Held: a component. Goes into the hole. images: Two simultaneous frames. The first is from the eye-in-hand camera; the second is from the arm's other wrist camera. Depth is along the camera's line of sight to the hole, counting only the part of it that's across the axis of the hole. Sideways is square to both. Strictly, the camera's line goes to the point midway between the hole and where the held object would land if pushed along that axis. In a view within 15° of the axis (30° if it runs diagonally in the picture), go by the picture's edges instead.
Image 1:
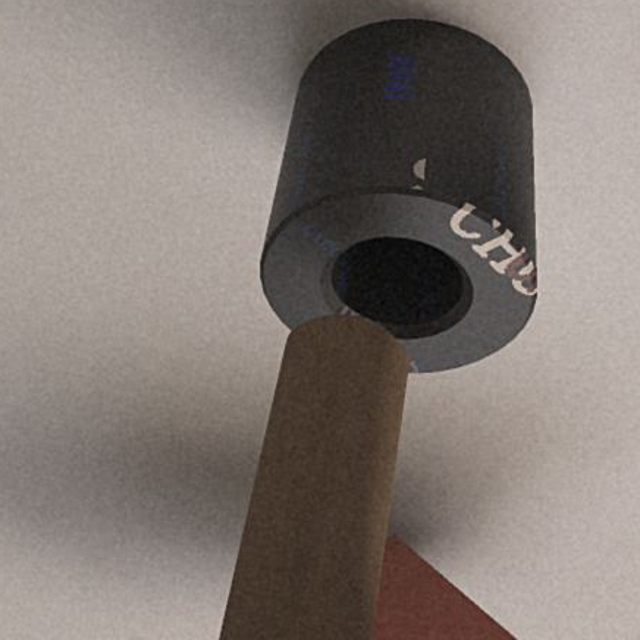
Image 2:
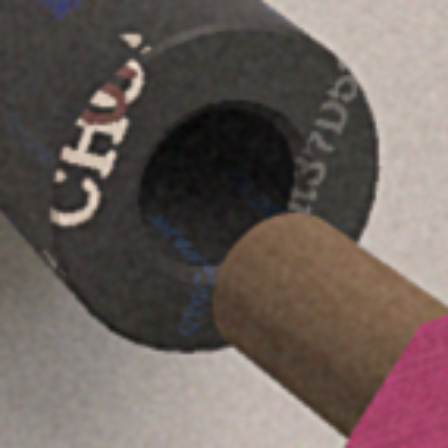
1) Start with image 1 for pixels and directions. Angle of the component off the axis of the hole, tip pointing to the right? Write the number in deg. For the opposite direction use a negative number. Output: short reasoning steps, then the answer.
Tip at [349, 342]
20 mm back along its center line: [301, 608]
If it were straight, that would be at [316, 597]
The difference has a component of 14.2 px to the left
At about 15.94 px/mm, that's 14.2 / 15.94 = 0.9 mm
Its tail end leans asin(0.9 / 20) = 3° that way, so its tip points to the right
Final answer: 3
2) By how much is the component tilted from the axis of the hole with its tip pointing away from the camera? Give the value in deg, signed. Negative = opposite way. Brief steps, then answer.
If it were straight, the component would be seen about 52° from end-on
It's seen about 57° from end-on
Its tail end leans 57 - 52 = 5° further from the camera, so its tip points nearer to the camera
Final answer: -5
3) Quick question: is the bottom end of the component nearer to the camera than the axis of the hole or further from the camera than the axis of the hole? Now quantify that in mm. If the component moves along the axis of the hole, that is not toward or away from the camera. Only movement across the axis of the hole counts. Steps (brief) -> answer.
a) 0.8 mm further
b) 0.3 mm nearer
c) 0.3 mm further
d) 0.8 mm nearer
Image 1: tip at [349, 342], hole at [395, 290]
Image 2: tip at [271, 278], hole at [223, 193]
Let g be the gap along the axis, d the offset away from image 1's camera, and s the offset to the right in image 1
s ≈ -3.1 mm
In image 1 it looks 4.2 mm out along the axis: 0.76 g + 0.65 d + 0.01 s = 4.2
In image 2 it looks 1.8 mm across the axis (down is positive): -0.94 d - 0.33 s = 1.8
Solving: g = 6.3 mm, d = -0.8 mm
Final answer: d
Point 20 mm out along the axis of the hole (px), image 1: [374, 518]
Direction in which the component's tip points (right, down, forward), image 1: [0.18, -0.70, 0.69]
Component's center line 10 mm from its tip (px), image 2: [359, 344]
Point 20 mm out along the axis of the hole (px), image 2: [366, 324]
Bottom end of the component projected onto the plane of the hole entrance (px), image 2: [229, 238]
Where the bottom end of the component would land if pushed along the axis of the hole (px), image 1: [357, 278]
